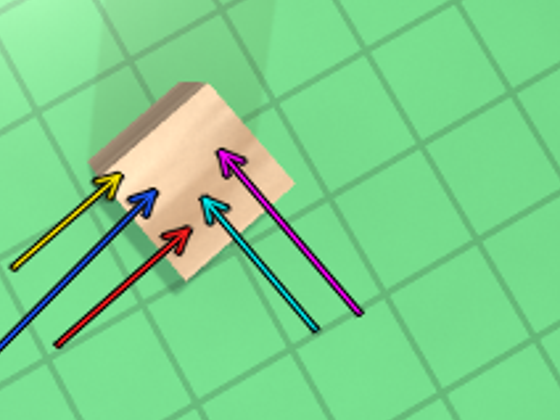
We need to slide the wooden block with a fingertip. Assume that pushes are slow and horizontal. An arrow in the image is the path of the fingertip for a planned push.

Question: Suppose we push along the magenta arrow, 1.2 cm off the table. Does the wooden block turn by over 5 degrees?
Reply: Yes.
